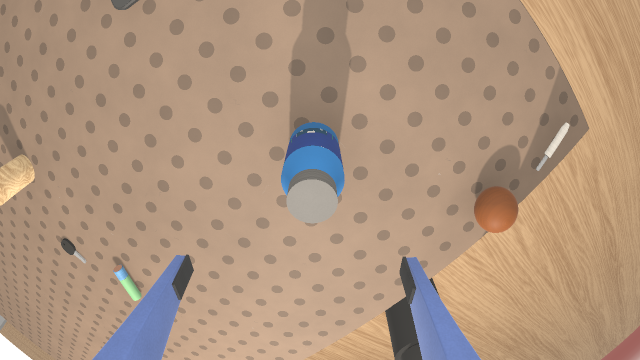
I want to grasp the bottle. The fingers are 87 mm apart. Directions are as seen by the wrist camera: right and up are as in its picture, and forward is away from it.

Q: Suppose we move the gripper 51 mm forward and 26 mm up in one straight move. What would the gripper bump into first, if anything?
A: Nothing

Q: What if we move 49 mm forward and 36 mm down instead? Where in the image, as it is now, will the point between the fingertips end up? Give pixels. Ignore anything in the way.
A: [301, 301]

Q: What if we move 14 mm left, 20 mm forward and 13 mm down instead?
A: [268, 280]

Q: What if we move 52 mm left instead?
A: [174, 260]

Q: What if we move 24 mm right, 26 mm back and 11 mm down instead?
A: [361, 319]
